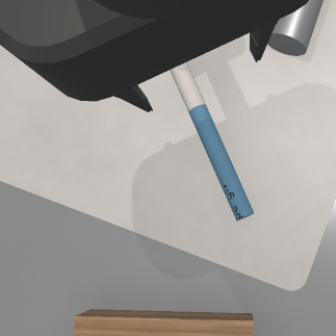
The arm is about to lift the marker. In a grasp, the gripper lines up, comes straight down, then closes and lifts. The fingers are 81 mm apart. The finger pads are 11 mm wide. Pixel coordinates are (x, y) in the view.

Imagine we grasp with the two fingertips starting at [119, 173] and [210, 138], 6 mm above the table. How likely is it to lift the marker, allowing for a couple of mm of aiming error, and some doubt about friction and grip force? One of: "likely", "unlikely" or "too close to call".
unlikely
